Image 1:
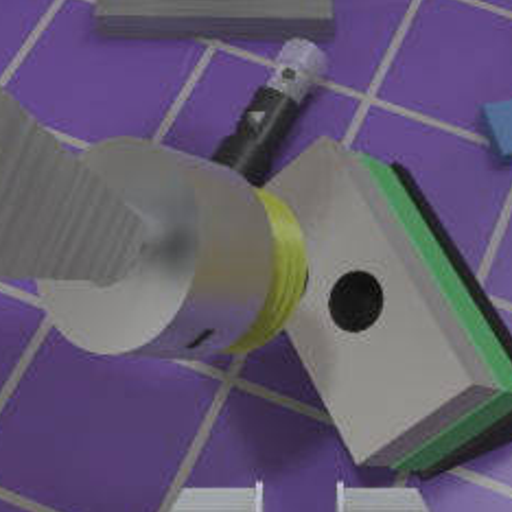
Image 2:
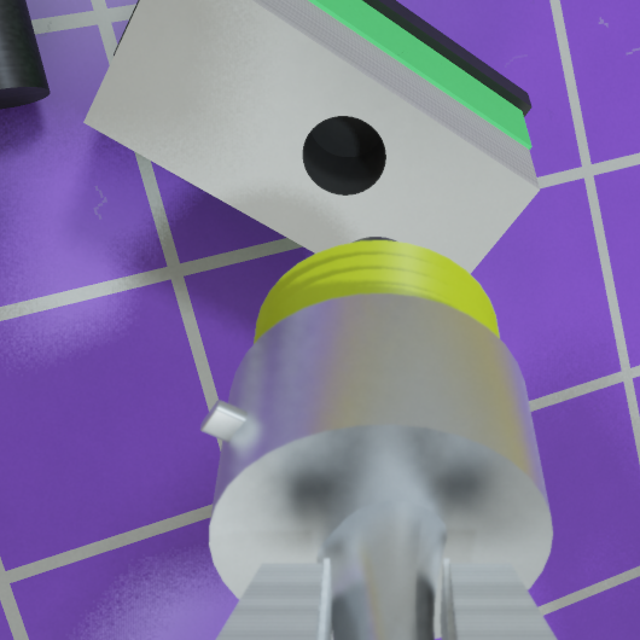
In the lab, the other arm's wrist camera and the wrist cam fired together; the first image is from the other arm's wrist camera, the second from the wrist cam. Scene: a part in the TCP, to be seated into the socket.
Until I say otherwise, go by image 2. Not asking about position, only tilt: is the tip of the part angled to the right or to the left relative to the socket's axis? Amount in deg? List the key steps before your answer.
Tip at [375, 275]
50 mm back along its center line: [380, 524]
If it were straight, that would be at [371, 510]
The difference has a component of 10.4 px to the right
At about 8.82 px/mm, that's 10.4 / 8.82 = 1.2 mm
Its back end leans asin(1.2 / 50) = 1° that way, so its tip points to the left
Answer: Left, 1°
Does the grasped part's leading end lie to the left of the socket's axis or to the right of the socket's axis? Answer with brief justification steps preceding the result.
Tip at [375, 275], socket at [344, 156]
Gap along the axis ≈ 43.3 mm
Pushed straight in, it lands at [377, 153]
Its miss has a component of 33.1 px to the right
Scale that way ≈ 5.33 px/mm
Offset = 33.1 / 5.33 = 6.2 mm
Answer: Right
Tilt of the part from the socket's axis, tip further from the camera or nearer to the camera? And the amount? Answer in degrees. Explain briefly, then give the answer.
Tip at [375, 275]
50 mm back along its center line: [380, 524]
If it were straight, that would be at [371, 510]
The difference has a component of 14.9 px further from the camera
At about 6.16 px/mm, that's 14.9 / 6.16 = 2.4 mm
Its back end leans asin(2.4 / 50) = 3° that way, so its tip points nearer to the camera
Answer: Nearer, 3°
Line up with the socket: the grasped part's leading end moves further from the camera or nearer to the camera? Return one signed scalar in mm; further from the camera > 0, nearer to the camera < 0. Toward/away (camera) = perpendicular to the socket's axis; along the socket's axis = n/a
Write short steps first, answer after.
Image 2: tip at [375, 275], socket at [344, 156]
Image 1: tip at [281, 279], socket at [355, 301]
Let g be the gap along the axis, d the offset away from image 2's camera, and s the offset to the right in image 2
s ≈ 6.2 mm
In image 2 it looks 16.9 mm out along the axis: 0.42 g + 0.91 d - 0.04 s = 16.9
In image 1 it looks 0.0 mm across the axis (down is positive): 0.99 d + 0.17 s = 0.0
Solving: g = 43.1 mm, d = -1.1 mm
Answer: 1.1
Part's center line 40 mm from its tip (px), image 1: [162, 254]
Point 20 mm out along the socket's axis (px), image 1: [314, 288]
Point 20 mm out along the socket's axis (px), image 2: [340, 207]
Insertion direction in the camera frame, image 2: [0.00, -0.66, 0.75]
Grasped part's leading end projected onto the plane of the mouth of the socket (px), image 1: [376, 307]
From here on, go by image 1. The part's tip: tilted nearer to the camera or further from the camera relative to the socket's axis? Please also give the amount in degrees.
Further, 1°
